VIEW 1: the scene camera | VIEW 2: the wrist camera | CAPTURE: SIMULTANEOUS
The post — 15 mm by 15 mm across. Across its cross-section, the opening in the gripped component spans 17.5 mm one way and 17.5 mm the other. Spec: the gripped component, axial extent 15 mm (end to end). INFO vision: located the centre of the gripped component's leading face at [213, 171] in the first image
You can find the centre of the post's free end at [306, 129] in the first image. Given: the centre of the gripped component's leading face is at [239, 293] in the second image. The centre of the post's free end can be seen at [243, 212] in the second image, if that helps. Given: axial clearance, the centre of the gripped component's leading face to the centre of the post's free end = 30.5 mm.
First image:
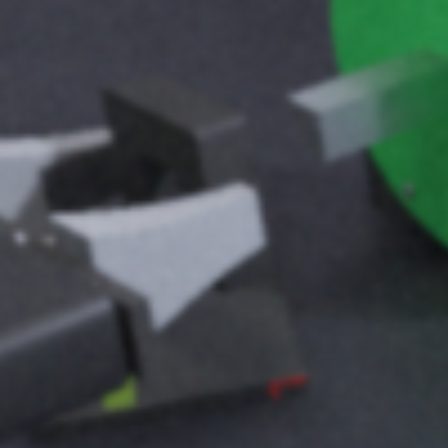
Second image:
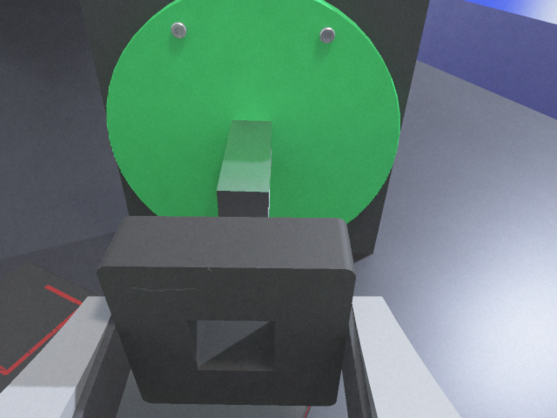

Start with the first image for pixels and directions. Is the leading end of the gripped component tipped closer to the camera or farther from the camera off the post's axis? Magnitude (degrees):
closer, 1 degree
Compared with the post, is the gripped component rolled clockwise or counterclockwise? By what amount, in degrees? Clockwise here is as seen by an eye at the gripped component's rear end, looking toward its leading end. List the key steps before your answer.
Across its leading end, its midline runs from [197, 90] to [227, 249]
Matched to the post, that would run from [199, 91] to [226, 249]
So it's rolled about 2° counterclockwise
=> counterclockwise, 2 degrees
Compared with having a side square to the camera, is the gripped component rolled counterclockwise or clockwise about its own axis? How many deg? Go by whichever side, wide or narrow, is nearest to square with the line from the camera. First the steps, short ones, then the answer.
Across its leading end, its midline runs from [197, 90] to [227, 249]
Square to the camera, that would run from [178, 89] to [247, 253]
So it's rolled about 27° clockwise
=> clockwise, 27 degrees
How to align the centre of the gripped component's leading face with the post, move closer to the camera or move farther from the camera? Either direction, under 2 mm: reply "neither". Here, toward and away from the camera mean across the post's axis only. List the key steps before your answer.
The first image: leading end at [213, 171], post at [306, 129]
The second image: leading end at [239, 293], post at [243, 212]
Let g be the gap along the axis, d the offset away from the first image's camera, and s the offset downward in the first image
s ≈ 1.7 mm
In the first image it looks 26.7 mm out along the axis: 0.88 g + 0.47 d = 26.7
In the second image it looks 1.5 mm across the axis (right is positive): -0.82 d + 0.57 s = 1.5
Solving: g = 30.7 mm, d = -0.6 mm
=> neither
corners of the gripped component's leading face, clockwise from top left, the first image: [150, 68], [247, 114], [276, 276], [181, 224]
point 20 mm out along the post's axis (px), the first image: [243, 153]
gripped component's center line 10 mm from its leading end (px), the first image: [179, 184]
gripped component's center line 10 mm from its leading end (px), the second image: [235, 327]
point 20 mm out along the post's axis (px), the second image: [237, 259]
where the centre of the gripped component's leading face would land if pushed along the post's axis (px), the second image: [247, 215]
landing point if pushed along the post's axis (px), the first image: [310, 134]
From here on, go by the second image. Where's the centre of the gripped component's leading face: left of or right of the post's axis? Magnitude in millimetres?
right, 1.5 mm
